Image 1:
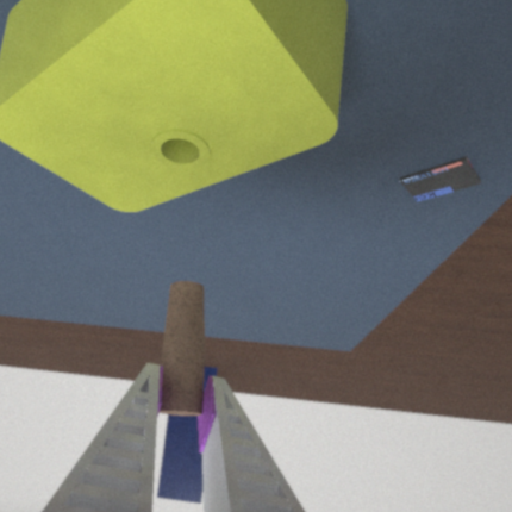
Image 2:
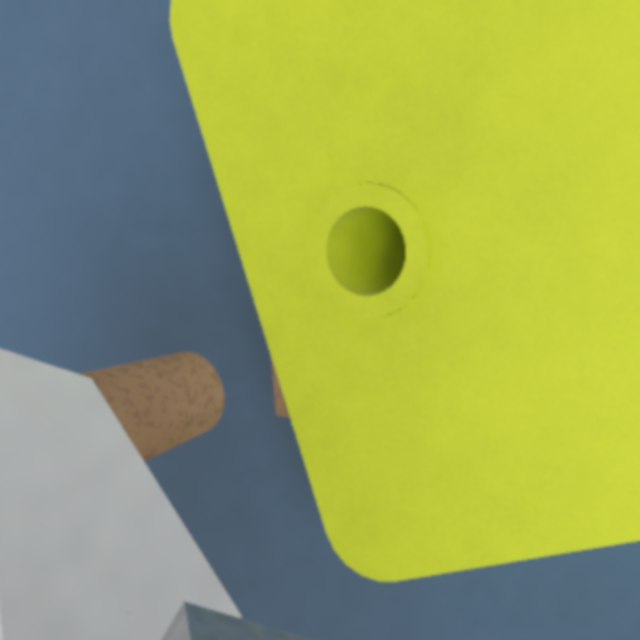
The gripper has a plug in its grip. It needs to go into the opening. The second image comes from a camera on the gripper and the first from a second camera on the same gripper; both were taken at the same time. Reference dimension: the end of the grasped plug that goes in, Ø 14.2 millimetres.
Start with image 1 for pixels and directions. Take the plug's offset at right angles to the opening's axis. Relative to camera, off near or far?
Near

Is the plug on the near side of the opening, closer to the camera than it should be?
Yes

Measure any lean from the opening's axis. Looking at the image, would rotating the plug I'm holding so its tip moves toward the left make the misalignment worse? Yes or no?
Yes

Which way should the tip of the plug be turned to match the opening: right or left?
Right

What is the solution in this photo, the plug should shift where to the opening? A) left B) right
A
